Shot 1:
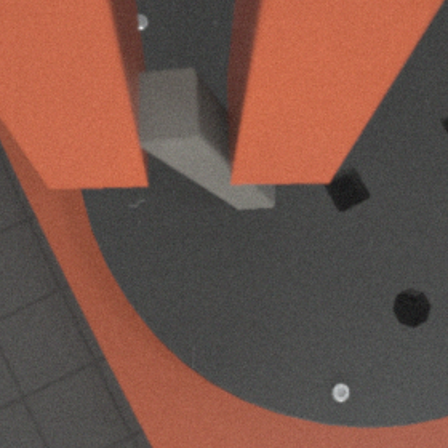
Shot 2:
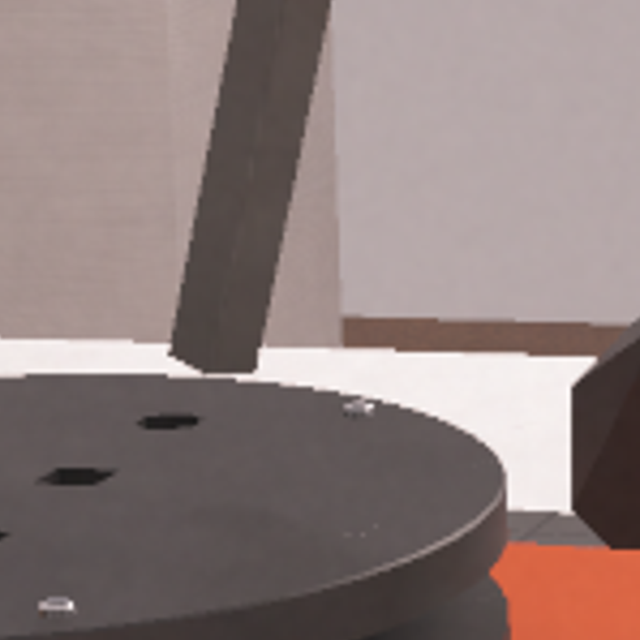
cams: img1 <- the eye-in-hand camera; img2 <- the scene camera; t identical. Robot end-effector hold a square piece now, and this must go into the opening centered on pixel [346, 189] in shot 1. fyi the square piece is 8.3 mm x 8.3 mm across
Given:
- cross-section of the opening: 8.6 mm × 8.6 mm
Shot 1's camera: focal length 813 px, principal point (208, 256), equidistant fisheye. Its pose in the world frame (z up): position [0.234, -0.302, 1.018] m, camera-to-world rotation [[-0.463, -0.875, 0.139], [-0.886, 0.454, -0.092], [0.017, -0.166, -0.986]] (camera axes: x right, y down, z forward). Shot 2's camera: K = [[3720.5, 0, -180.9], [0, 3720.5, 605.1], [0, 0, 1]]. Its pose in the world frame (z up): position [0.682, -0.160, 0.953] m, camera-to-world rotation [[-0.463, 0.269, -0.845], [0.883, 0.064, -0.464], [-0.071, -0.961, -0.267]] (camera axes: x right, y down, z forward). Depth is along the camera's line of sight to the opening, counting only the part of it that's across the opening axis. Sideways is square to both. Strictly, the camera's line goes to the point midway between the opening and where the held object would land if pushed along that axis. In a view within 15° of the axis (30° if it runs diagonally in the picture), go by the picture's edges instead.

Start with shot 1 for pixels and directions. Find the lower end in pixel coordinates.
(254, 188)
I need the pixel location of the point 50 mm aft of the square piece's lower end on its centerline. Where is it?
(206, 144)
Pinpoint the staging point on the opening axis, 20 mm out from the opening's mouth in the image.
(364, 165)
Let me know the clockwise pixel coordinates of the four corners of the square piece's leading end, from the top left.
(234, 170), (273, 167), (275, 207), (235, 209)
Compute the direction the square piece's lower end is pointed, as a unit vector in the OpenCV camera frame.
[0.20, 0.05, 0.98]
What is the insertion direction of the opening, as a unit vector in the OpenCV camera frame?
[-0.02, 0.17, 0.99]
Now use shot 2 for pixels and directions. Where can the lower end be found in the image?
(211, 363)
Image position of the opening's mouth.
(76, 476)
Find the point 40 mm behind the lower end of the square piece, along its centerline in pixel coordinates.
(274, 46)
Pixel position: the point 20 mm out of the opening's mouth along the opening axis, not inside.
(67, 323)
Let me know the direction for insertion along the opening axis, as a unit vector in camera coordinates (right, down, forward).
[0.07, 0.96, 0.27]
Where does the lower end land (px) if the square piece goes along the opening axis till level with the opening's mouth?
(217, 497)
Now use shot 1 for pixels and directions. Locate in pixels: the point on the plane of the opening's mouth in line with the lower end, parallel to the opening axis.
(249, 207)
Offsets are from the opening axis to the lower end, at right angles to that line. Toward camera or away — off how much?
15 mm toward the camera.
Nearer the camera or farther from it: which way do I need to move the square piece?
Farther from it.
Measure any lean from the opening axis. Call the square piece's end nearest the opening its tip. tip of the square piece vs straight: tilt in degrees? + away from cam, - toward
+11.9°
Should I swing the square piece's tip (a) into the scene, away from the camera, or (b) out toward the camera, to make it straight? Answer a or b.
b
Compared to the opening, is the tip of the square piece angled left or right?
Right.
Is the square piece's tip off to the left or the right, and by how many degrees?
The right, 7.6°
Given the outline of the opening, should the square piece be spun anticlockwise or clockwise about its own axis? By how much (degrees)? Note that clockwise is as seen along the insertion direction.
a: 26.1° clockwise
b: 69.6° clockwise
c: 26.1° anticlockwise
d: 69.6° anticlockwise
c
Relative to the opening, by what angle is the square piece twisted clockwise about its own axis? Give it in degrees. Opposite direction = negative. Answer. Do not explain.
+26.1
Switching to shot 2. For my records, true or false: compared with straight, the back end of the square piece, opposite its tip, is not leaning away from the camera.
True
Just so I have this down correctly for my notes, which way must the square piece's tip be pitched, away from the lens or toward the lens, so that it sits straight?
Toward
